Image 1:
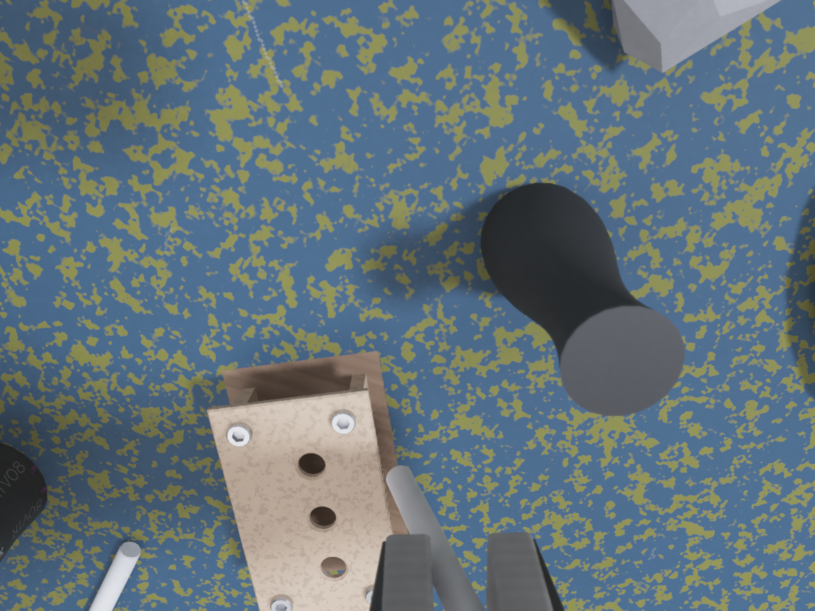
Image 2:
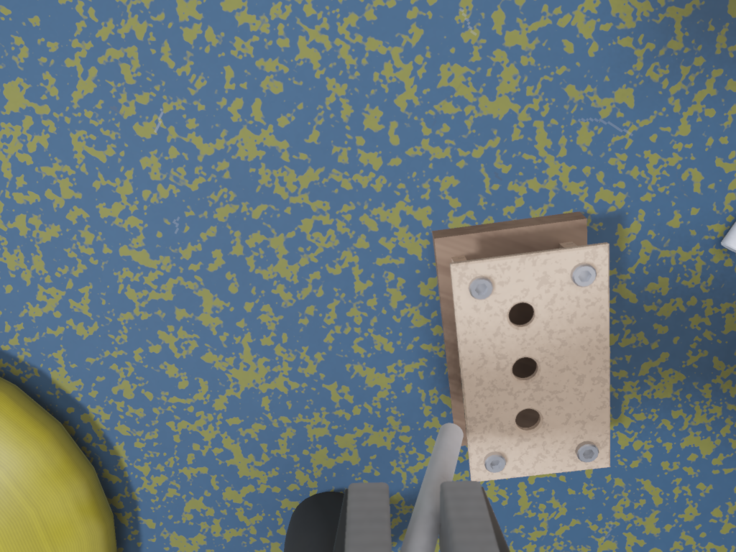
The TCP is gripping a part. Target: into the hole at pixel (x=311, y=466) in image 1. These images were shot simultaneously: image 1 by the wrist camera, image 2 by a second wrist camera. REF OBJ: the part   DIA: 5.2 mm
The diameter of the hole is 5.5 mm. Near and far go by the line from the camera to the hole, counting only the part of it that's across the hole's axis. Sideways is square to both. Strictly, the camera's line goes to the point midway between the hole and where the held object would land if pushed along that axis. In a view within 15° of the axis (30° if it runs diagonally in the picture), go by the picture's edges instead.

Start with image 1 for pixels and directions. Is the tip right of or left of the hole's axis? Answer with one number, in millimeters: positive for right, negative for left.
17.2

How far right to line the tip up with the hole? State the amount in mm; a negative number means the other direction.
-17.2

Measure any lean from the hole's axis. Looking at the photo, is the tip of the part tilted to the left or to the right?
To the left.

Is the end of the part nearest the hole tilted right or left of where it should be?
left

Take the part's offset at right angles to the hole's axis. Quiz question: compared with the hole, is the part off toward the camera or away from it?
Toward it

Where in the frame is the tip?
(398,476)

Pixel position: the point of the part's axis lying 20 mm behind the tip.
(431,543)

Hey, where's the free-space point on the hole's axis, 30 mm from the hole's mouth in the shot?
(282,574)

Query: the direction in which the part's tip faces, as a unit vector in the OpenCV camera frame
[-0.28, -0.30, 0.91]

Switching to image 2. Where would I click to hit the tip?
(451,432)

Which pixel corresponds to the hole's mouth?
(528,420)

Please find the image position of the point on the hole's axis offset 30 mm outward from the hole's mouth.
(575,518)

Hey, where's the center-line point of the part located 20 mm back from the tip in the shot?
(434,493)

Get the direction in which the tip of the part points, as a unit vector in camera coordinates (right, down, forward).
[0.29, -0.30, 0.91]

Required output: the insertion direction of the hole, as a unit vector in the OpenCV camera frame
[0.00, -0.31, 0.95]

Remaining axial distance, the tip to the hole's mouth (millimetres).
4.1 mm

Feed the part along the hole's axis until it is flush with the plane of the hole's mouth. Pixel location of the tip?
(448,422)

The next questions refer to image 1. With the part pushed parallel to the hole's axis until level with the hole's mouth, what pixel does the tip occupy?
(399,464)
